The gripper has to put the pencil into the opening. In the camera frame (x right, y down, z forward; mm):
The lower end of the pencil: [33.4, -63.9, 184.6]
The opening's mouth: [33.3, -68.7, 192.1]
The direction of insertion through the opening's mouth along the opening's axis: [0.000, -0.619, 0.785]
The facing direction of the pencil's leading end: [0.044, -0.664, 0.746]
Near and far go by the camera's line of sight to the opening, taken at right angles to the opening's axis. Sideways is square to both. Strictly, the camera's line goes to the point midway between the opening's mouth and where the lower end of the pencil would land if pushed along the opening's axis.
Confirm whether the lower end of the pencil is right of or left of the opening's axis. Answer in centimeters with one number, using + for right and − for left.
0.05

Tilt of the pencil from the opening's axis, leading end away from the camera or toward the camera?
Toward

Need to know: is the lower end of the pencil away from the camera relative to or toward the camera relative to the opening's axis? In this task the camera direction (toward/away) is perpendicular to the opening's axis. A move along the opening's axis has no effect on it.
Toward

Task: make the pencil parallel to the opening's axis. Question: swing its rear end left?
No
